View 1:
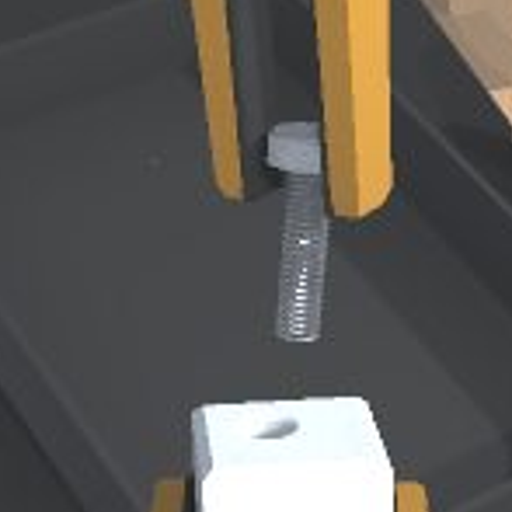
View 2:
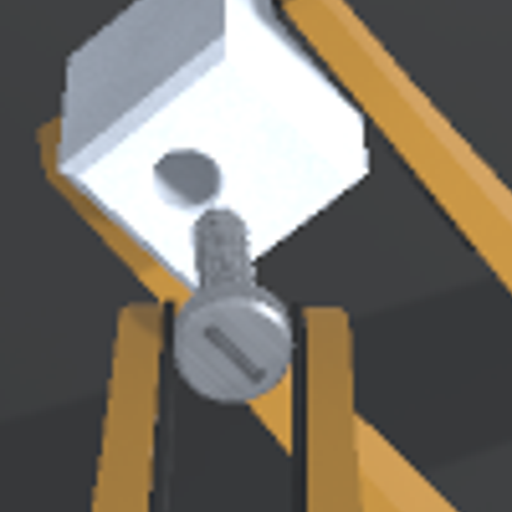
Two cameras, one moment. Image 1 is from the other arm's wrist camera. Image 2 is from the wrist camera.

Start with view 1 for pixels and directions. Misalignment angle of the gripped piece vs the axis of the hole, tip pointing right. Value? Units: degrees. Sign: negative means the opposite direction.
-5.4
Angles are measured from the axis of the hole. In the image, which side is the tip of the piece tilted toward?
Left
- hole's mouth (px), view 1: [267, 426]
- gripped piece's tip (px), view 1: [297, 334]
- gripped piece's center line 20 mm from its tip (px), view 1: [312, 155]
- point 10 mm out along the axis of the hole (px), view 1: [265, 344]
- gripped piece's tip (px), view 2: [219, 230]
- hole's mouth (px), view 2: [183, 182]
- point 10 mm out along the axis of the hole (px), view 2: [182, 239]
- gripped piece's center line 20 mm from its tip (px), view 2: [232, 338]
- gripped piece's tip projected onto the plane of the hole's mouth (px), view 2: [219, 166]
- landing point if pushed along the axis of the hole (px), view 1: [298, 427]
